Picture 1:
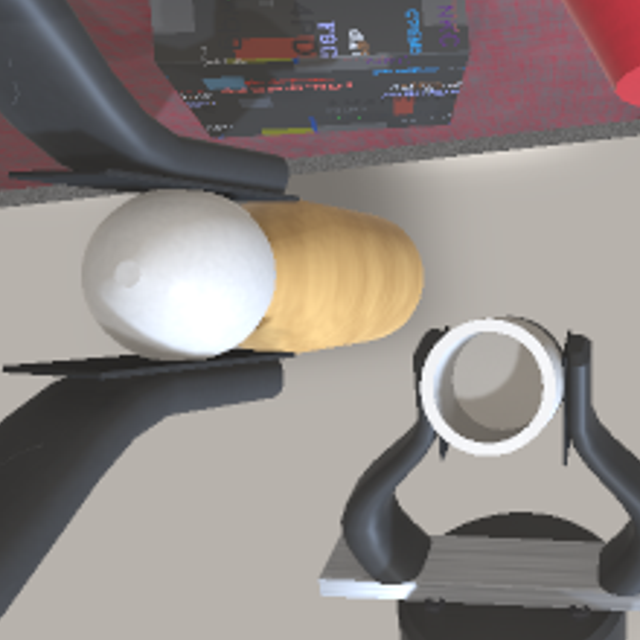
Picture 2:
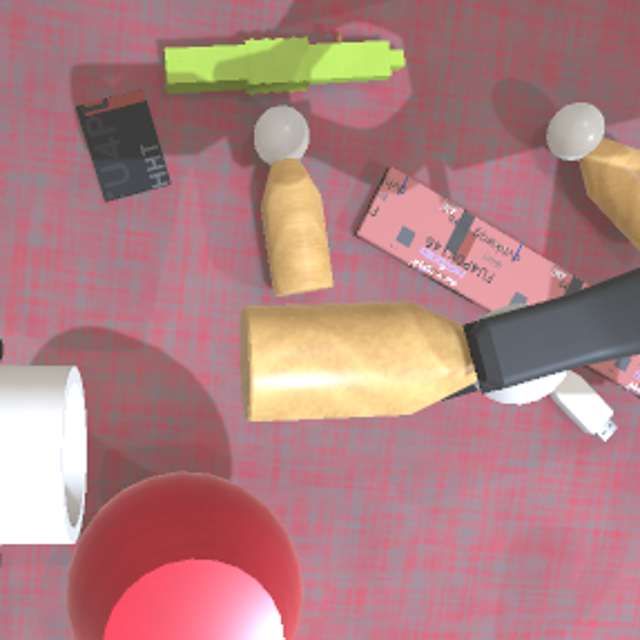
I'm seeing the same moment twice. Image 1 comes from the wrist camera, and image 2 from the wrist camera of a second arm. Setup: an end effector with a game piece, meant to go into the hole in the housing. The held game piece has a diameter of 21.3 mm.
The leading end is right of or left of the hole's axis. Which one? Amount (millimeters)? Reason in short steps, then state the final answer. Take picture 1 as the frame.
Leading end at [362, 277], hole at [488, 387]
Gap along the axis ≈ 27.6 mm
Pushed straight in, it lands at [407, 280]
Its miss has a component of 81.5 px left
Scale that way ≈ 5.02 px/mm
Offset = 81.5 / 5.02 = 16.2 mm
So: 16.2 mm left
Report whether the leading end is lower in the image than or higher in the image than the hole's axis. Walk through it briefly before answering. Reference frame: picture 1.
Leading end at [362, 277], hole at [488, 387]
Gap along the axis ≈ 27.6 mm
Pushed straight in, it lands at [407, 280]
Its miss has a component of 106.8 px up in the image
Scale that way ≈ 5.08 px/mm
Offset = 106.8 / 5.08 = 21.0 mm
So: higher
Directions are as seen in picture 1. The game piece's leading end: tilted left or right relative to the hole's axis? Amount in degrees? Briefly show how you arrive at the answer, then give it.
Leading end at [362, 277]
50 mm back along its center line: [195, 274]
If it were straight, that would be at [218, 268]
The difference has a component of 23.6 px left
At about 8.73 px/mm, that's 23.6 / 8.73 = 2.7 mm
Its tail end leans asin(2.7 / 50) = 3° that way, so its leading end points right
So: 3° right
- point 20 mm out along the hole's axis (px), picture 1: [467, 398]
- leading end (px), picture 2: [244, 364]
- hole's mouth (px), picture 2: [75, 455]
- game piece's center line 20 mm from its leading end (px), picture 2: [350, 360]
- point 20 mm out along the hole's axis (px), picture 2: [207, 455]
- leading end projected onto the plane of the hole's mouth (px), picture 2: [92, 361]
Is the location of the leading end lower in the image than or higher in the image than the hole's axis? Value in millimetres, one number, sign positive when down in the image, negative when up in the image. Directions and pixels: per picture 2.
-15.4
